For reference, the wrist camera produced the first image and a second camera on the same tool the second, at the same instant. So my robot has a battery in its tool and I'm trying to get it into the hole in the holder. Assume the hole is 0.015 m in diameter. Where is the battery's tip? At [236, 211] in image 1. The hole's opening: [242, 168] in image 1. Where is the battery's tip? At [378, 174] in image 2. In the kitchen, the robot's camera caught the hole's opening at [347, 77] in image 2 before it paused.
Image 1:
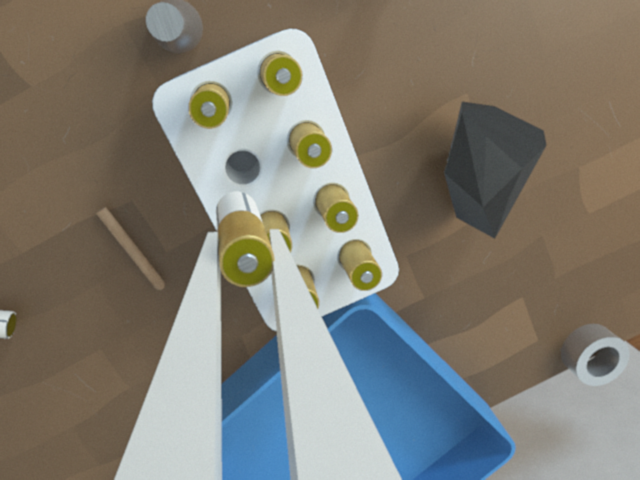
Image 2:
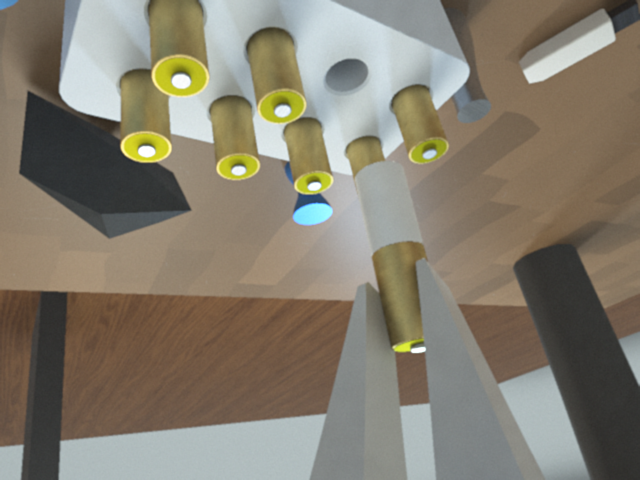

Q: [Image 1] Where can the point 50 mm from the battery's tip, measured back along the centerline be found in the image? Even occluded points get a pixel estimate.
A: [247, 262]
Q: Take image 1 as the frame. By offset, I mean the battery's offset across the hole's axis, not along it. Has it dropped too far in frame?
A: Yes
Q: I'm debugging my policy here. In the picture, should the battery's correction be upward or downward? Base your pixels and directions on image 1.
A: Upward
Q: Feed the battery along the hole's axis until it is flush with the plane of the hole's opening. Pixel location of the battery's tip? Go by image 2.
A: [347, 64]
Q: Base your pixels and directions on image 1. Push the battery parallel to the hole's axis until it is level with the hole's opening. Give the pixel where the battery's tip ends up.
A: [236, 180]
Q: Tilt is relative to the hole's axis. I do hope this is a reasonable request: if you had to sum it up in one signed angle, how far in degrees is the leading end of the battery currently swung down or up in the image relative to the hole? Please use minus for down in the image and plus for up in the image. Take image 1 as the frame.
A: -2°
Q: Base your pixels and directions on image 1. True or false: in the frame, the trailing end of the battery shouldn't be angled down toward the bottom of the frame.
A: False
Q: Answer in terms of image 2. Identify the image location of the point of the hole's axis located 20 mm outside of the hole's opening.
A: [360, 123]
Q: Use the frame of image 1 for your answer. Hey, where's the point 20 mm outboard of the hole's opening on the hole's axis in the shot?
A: [243, 179]
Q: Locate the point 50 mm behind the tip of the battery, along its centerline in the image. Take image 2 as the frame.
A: [419, 344]
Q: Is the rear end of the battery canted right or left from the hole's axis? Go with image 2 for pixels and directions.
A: Left
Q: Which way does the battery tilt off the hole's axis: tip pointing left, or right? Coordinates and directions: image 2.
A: Right
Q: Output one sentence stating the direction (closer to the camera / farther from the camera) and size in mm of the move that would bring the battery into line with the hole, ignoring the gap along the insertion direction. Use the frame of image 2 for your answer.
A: Move it 6.0 mm farther from the camera.
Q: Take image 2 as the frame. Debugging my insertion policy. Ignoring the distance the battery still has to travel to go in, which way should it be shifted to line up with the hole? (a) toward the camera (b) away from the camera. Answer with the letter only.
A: b
